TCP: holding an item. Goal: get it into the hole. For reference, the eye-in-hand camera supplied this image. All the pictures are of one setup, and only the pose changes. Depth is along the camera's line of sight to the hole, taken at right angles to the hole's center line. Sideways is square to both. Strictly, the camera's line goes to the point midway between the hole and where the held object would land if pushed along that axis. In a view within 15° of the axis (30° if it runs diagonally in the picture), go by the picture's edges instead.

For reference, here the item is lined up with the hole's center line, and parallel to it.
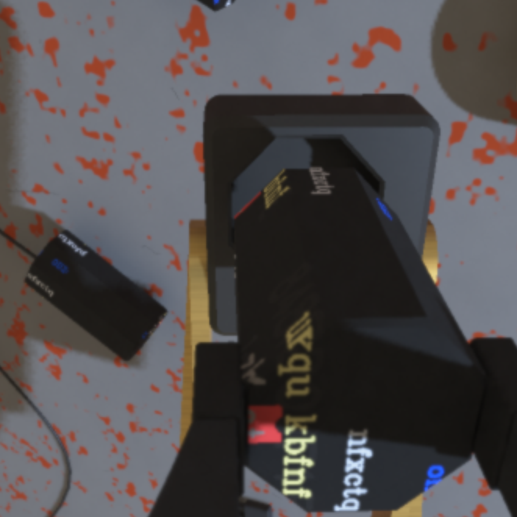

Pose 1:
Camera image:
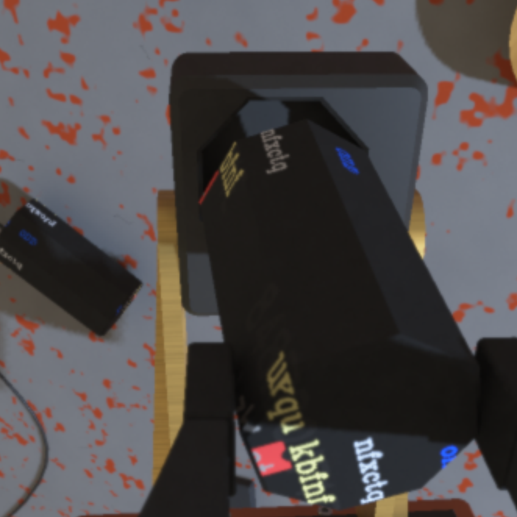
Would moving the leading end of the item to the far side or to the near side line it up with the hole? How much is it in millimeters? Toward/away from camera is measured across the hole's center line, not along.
0.0 mm
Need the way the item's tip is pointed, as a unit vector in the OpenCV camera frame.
[-0.15, -0.70, 0.70]

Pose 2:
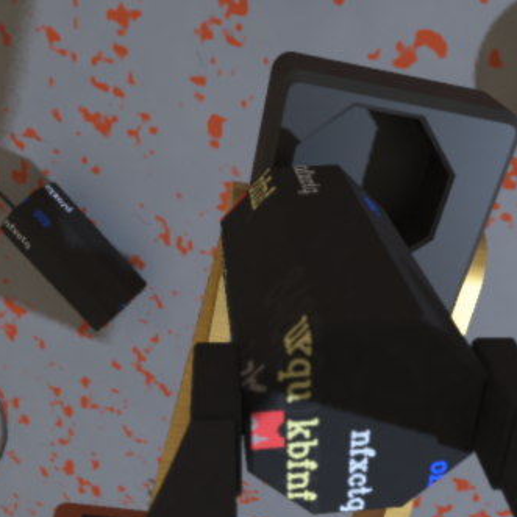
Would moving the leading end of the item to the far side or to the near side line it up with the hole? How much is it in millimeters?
near side, 1.1 mm
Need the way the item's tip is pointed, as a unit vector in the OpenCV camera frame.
[-0.09, -0.57, 0.81]

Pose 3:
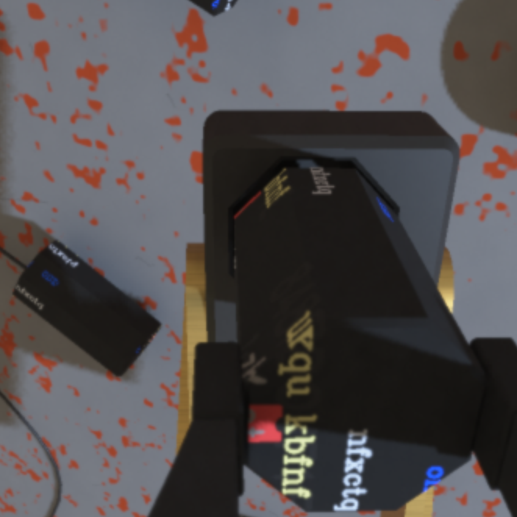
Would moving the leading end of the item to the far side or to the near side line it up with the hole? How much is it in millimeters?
0.0 mm
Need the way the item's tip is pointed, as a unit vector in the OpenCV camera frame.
[-0.05, -0.57, 0.82]

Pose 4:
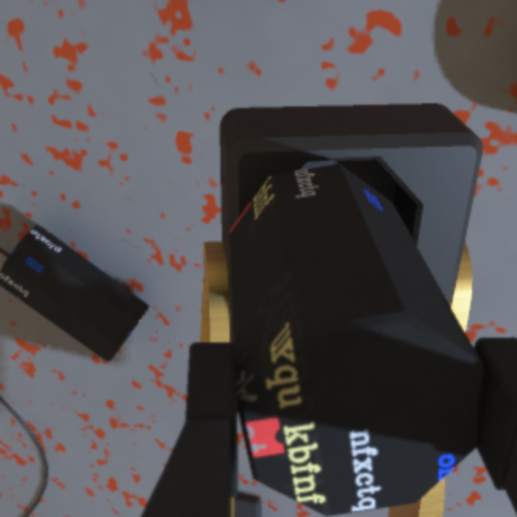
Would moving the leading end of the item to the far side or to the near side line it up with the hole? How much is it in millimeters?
far side, 2.2 mm
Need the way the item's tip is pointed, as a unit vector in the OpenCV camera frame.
[-0.05, -0.57, 0.82]

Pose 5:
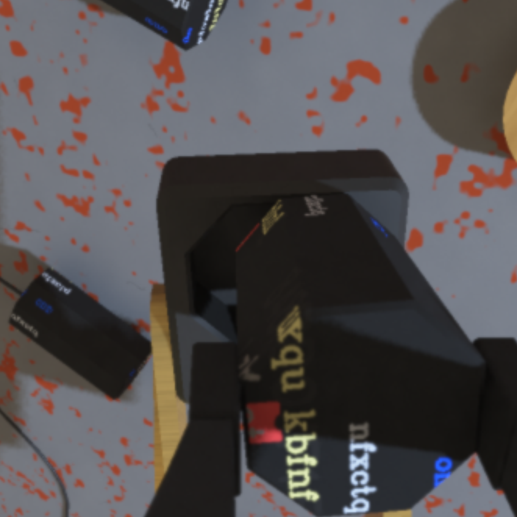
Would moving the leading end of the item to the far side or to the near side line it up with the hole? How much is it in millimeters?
far side, 0.7 mm
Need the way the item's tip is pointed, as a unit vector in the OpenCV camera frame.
[-0.03, -0.47, 0.88]

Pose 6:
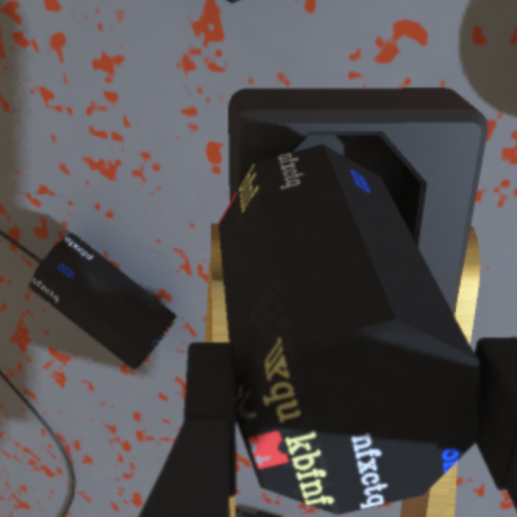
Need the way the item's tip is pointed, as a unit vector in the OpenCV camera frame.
[-0.08, -0.63, 0.77]

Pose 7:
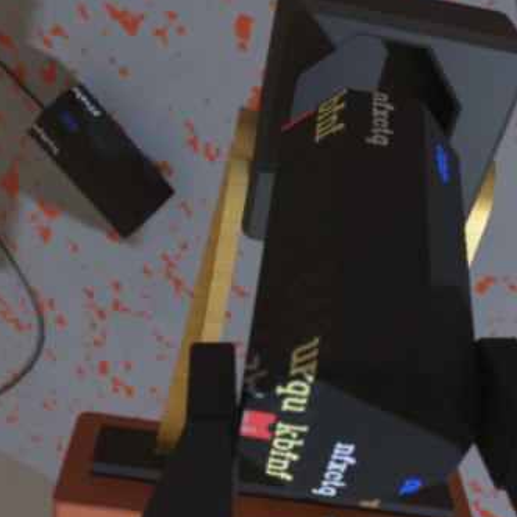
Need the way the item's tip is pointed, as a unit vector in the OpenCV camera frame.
[0.11, -0.80, 0.59]
